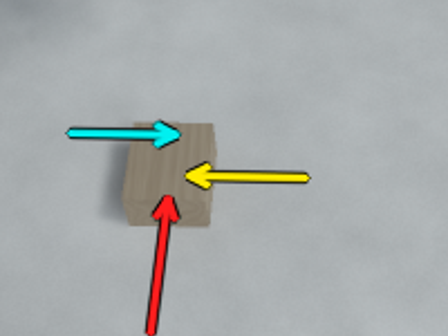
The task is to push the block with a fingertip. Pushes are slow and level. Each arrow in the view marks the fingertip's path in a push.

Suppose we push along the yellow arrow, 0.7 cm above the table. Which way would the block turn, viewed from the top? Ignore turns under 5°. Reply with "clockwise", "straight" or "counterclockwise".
straight
